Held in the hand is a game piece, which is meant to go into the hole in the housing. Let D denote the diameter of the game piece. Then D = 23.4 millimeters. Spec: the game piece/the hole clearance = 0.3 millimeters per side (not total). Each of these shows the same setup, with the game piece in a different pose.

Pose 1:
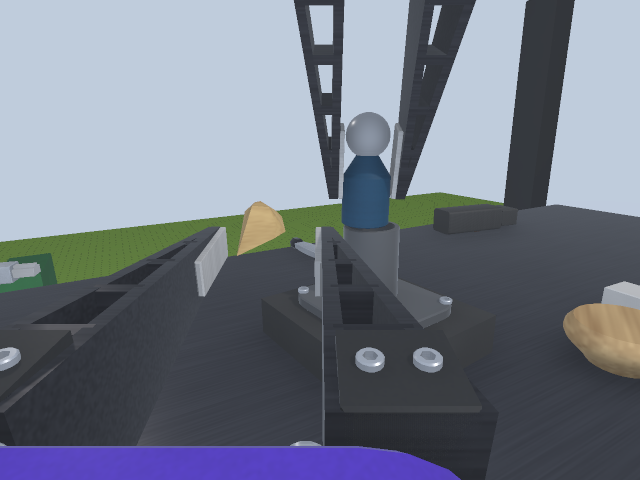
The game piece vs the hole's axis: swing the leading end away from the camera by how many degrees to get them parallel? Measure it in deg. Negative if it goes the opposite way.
-2
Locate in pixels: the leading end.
[364, 222]
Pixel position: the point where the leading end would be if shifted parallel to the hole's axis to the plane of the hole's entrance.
[364, 226]
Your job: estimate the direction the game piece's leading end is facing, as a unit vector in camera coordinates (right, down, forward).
[0.00, 0.95, 0.30]

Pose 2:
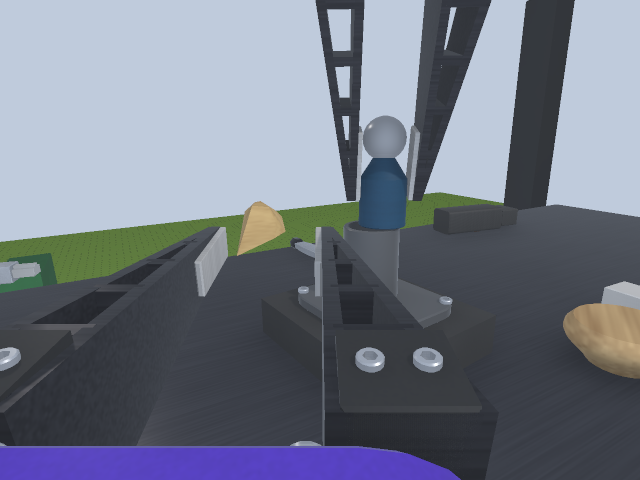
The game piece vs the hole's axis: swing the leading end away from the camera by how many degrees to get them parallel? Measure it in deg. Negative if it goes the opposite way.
2
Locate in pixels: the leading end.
[381, 224]
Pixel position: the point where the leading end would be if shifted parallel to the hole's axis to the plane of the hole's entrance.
[381, 225]
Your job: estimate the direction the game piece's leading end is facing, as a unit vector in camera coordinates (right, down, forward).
[0.01, 0.97, 0.24]

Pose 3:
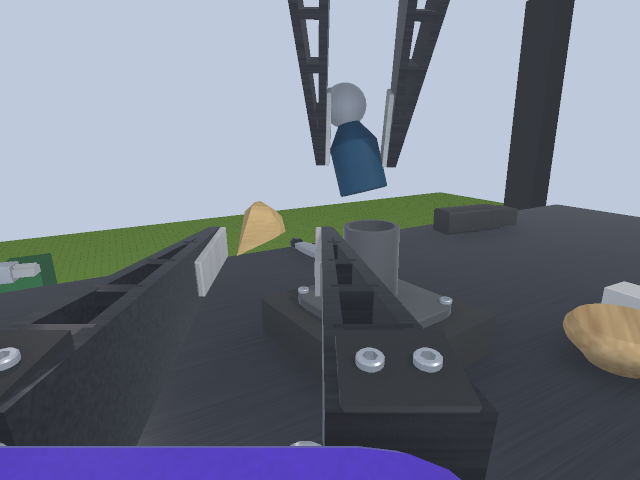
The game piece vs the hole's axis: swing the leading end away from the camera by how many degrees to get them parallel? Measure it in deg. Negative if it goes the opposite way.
10
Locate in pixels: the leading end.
[363, 191]
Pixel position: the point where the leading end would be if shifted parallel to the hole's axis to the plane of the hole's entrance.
[363, 226]
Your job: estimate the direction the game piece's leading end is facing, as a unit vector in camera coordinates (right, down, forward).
[0.23, 0.97, 0.07]

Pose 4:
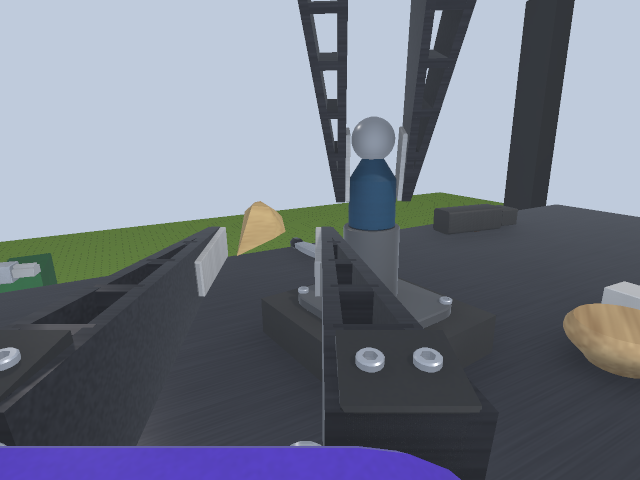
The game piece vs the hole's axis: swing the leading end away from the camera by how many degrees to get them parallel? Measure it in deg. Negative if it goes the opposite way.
0
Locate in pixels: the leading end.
[371, 225]
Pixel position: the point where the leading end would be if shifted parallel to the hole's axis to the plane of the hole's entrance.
[371, 225]
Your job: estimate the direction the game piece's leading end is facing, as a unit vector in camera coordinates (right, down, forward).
[0.02, 0.96, 0.27]

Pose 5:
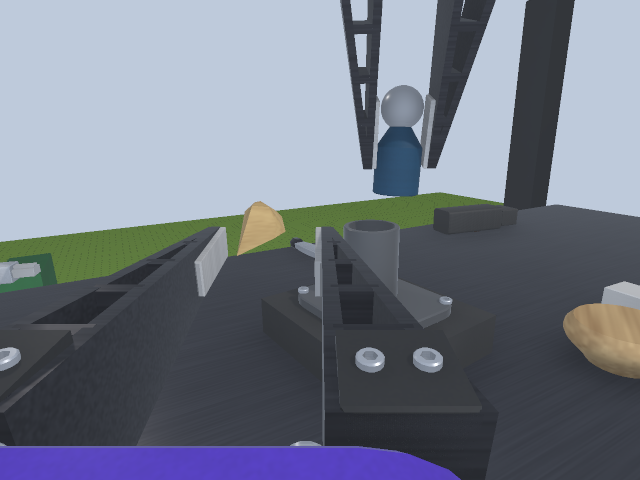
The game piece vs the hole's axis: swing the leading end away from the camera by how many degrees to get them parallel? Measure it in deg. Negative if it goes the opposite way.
1
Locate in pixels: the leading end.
[395, 193]
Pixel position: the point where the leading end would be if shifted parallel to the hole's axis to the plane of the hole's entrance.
[394, 221]
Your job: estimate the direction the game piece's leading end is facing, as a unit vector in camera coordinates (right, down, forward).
[-0.03, 0.97, 0.26]

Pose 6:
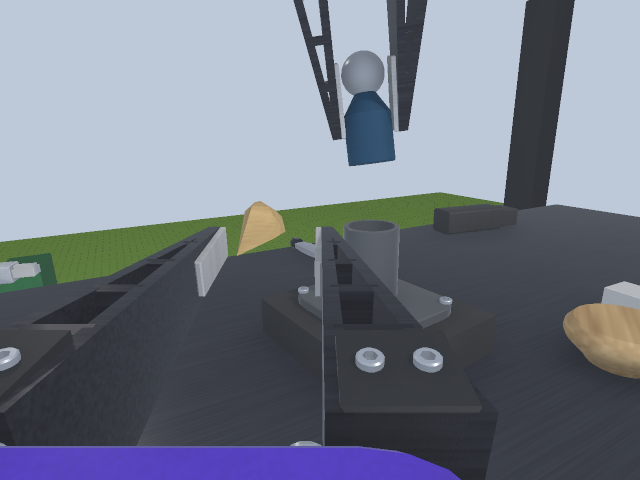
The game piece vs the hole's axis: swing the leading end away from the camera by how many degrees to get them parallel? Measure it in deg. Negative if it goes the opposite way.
6
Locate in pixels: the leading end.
[372, 163]
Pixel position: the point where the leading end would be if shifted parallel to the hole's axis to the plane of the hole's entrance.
[370, 223]
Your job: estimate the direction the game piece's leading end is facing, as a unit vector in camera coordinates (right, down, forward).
[0.13, 0.98, 0.15]

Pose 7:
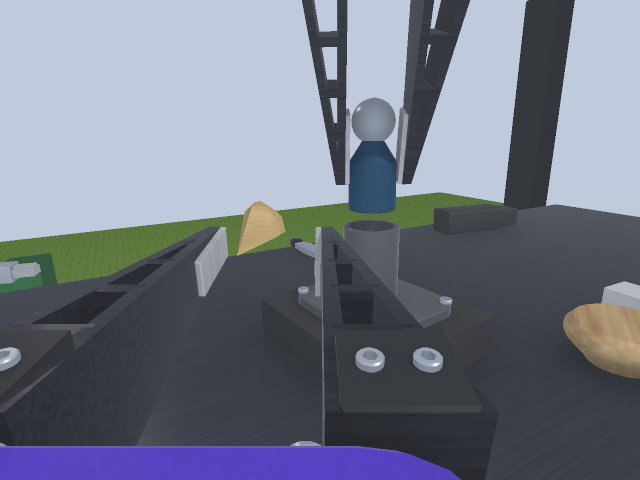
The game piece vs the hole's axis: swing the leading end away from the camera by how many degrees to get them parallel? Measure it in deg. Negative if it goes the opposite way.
0
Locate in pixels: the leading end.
[371, 209]
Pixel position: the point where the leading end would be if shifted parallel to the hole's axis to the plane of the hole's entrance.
[371, 225]
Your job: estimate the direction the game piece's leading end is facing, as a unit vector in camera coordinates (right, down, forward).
[0.02, 0.96, 0.27]

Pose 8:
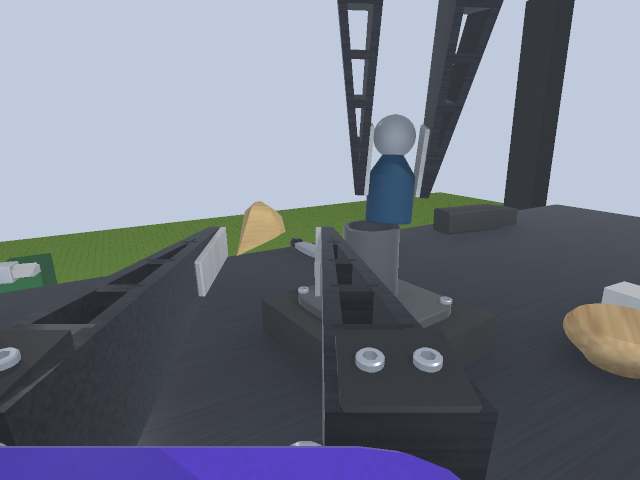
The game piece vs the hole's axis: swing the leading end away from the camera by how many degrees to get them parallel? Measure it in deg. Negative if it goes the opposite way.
7
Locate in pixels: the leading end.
[388, 221]
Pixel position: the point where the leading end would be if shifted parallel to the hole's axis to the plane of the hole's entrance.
[388, 224]
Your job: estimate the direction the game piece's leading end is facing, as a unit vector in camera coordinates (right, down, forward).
[-0.04, 0.99, 0.16]
